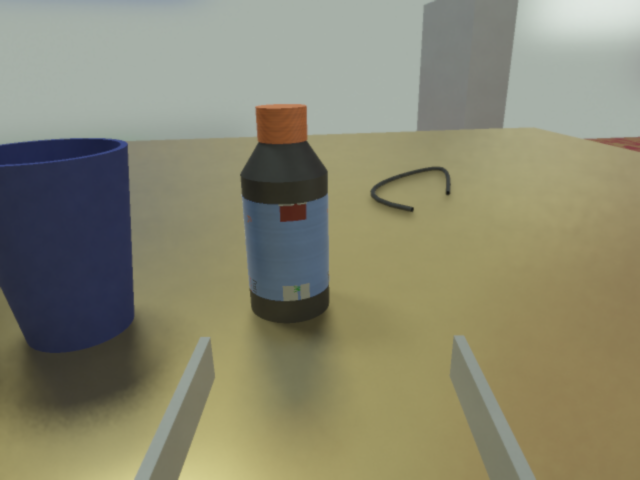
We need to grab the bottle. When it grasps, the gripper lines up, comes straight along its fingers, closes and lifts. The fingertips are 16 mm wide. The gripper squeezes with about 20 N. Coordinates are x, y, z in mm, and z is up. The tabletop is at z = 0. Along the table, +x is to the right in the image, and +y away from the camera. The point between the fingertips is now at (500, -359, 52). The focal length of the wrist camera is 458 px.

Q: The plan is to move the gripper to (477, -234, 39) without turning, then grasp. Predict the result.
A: It's held firmly, and lifts cleanly.

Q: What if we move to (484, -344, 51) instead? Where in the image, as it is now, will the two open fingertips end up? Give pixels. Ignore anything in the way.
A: (177, 335) and (394, 334)

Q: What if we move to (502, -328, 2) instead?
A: (243, 410) and (425, 409)

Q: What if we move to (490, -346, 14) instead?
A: (203, 417) and (407, 417)

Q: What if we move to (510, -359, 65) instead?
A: (238, 320) and (484, 319)

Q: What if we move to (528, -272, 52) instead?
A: (304, 254) and (460, 252)

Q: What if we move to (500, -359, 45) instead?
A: (215, 372) and (449, 370)

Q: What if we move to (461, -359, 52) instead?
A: (96, 357) and (332, 356)
